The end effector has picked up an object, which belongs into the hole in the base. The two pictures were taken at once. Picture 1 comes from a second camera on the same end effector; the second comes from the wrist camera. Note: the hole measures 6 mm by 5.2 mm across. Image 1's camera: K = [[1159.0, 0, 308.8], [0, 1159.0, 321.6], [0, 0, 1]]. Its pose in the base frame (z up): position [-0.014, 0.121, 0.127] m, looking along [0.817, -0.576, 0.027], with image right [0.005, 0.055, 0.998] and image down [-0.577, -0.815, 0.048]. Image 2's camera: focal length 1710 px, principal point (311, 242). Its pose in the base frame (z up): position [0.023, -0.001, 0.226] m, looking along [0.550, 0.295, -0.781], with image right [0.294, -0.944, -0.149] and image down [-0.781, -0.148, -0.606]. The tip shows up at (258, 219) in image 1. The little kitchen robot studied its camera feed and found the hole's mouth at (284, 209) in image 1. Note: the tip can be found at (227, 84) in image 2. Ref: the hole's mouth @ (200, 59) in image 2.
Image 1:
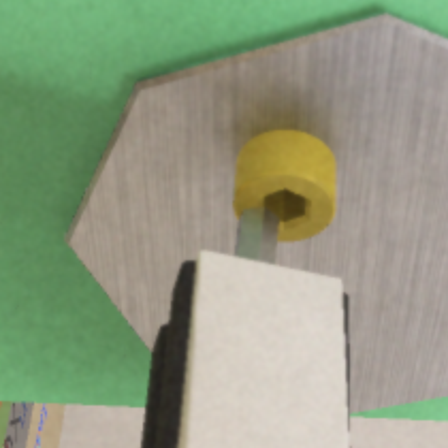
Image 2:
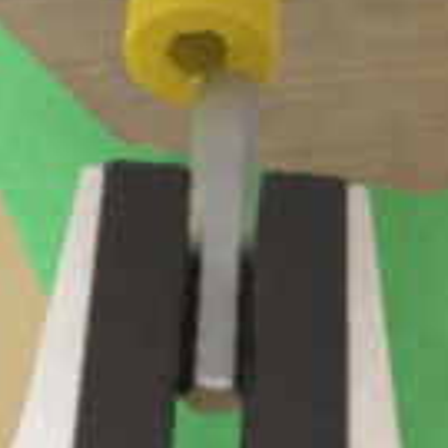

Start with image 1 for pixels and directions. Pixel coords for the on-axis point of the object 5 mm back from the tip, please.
(255, 249)

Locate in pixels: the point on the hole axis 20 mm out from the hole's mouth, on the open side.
(278, 340)

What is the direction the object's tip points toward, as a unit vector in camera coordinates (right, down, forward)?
[0.05, -0.78, 0.62]

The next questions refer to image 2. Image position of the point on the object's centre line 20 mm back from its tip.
(218, 283)

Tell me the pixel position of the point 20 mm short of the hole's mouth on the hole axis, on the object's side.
(187, 253)

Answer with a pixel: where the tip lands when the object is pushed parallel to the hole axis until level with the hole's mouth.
(227, 82)

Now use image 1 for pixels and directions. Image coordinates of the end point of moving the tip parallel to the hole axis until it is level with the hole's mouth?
(258, 217)

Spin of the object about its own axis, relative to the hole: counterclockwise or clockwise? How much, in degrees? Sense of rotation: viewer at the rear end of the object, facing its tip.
Clockwise, 14°

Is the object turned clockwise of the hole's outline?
Yes.

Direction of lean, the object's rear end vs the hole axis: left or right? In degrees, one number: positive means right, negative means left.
-2

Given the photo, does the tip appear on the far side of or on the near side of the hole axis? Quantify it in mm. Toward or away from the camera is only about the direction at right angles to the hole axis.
Far side, 1.7 mm

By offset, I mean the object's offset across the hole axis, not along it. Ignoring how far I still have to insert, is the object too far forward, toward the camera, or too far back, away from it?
It's too far back.
